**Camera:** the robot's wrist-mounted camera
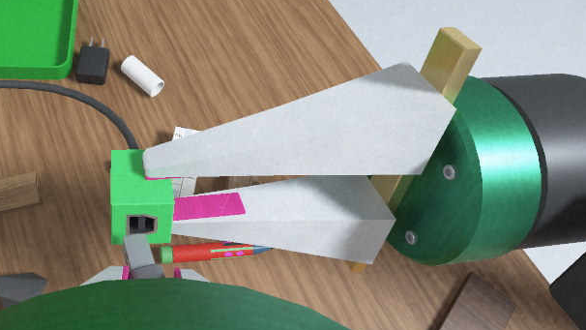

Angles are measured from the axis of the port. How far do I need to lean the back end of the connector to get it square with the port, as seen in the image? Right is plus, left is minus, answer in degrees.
-12°

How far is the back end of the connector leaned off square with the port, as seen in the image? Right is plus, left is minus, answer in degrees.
12°

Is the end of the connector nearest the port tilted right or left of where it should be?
left

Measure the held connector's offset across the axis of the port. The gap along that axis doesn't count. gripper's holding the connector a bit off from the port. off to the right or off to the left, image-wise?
to the left

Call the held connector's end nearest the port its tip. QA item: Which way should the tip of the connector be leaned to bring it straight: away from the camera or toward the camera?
The tip should be leaned 5° away from the camera.
